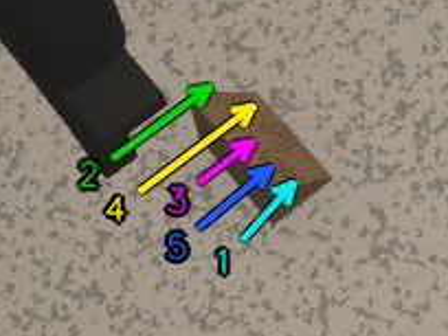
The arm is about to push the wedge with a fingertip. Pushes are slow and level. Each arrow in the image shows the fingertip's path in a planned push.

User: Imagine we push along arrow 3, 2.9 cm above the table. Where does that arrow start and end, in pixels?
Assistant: From [200, 181] to [252, 142]

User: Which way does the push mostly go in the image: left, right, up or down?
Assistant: right

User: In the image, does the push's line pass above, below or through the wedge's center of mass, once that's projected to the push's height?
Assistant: Through it

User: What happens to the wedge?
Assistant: It slides along with almost no turn.
